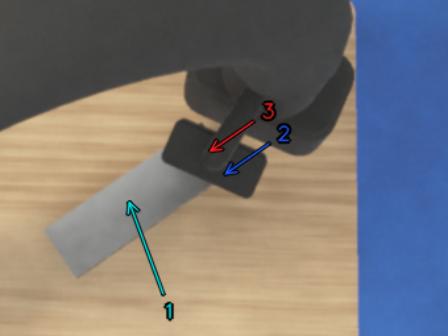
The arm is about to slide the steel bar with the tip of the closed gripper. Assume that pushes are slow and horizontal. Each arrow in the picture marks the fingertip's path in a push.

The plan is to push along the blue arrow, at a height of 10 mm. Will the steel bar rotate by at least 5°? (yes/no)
no
